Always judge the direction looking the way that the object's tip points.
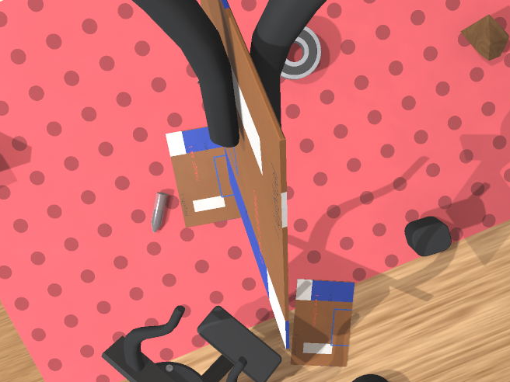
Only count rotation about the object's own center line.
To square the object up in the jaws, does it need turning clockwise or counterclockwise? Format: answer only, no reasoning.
Clockwise
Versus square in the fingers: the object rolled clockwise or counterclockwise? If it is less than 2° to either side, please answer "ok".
Counterclockwise
